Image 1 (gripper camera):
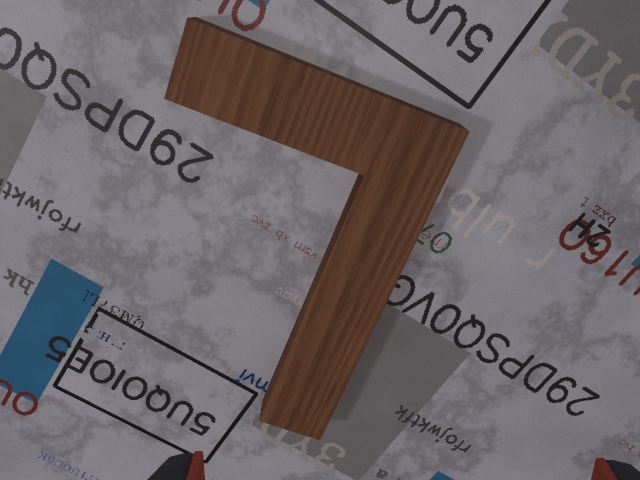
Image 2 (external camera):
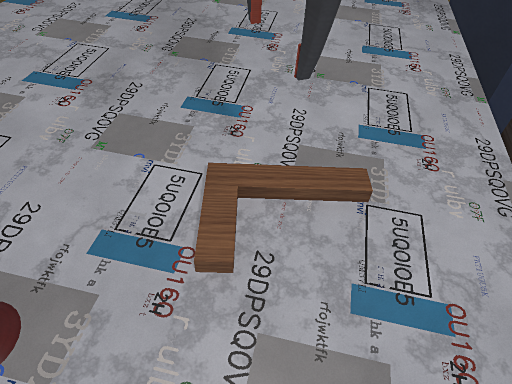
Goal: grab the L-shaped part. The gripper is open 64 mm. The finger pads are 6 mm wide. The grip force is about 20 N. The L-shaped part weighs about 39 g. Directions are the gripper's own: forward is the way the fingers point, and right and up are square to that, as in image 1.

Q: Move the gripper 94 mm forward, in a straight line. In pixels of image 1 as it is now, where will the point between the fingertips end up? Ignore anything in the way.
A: (363, 251)

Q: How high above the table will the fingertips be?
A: 25 mm

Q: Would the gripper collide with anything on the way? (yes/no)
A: no

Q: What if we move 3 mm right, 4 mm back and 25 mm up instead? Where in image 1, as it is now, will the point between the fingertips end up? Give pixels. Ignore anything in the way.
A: (429, 348)
